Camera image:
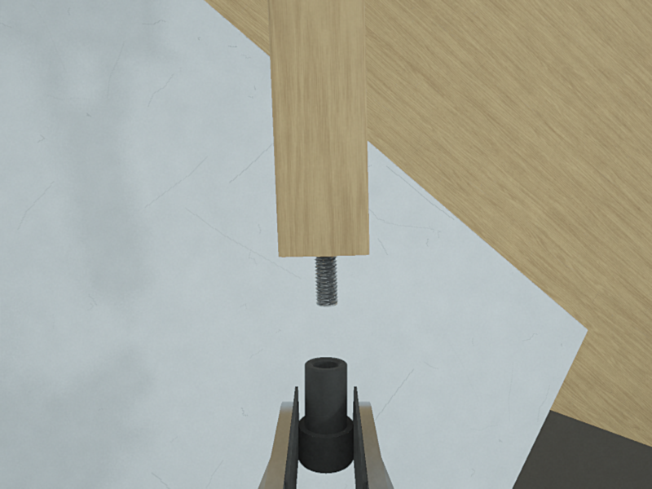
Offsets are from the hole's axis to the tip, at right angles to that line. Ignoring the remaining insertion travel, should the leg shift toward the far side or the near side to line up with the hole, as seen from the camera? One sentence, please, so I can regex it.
It should shift toward the near side.
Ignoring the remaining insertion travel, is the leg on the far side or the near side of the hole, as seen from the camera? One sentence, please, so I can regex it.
It is on the far side.
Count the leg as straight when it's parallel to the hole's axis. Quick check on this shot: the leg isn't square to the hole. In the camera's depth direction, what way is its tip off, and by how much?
Away from the camera, 8°
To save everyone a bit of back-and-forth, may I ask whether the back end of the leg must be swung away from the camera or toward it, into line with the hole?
Away
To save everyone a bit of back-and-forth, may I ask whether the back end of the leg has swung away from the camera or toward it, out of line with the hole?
Toward
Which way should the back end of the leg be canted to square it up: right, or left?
It should be canted right.
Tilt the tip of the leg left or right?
Left
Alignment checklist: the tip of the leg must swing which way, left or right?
left
